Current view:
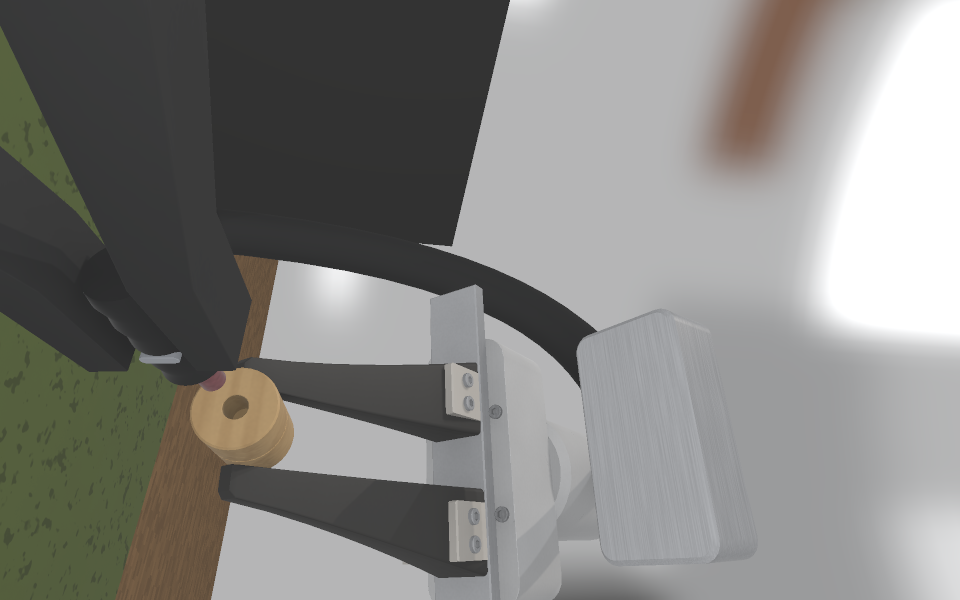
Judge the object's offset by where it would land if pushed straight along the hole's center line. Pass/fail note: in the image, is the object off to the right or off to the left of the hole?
Off to the left
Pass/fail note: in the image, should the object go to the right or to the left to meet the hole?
To the right
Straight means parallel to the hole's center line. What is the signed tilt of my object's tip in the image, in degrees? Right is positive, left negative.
7.4°
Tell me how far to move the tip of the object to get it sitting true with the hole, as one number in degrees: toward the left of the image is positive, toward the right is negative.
7.4°
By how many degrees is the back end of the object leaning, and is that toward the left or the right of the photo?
7.4°, toward the left.
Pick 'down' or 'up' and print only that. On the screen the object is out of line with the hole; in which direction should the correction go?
down
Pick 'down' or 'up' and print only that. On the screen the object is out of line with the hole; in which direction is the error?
up
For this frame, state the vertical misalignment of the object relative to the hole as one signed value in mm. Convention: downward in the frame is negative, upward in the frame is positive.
+1.1 mm
